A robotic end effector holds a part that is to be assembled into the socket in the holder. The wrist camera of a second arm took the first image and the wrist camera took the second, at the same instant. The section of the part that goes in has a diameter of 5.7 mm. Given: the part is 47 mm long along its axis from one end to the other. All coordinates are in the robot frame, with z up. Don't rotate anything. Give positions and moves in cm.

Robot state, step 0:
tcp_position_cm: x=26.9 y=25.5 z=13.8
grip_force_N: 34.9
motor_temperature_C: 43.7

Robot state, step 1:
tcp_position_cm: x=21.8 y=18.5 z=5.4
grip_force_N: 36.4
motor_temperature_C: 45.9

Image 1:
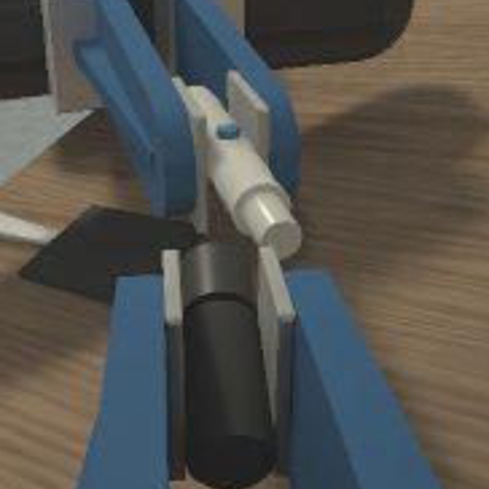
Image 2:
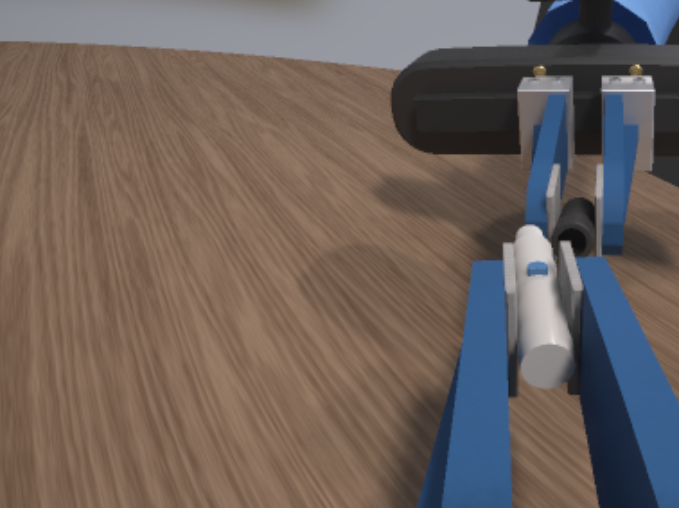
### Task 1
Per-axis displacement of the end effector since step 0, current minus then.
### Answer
x=-5.1 y=-7.0 z=-8.4
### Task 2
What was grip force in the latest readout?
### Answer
36.4 N
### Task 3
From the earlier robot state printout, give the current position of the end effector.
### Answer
x=21.8 y=18.5 z=5.4
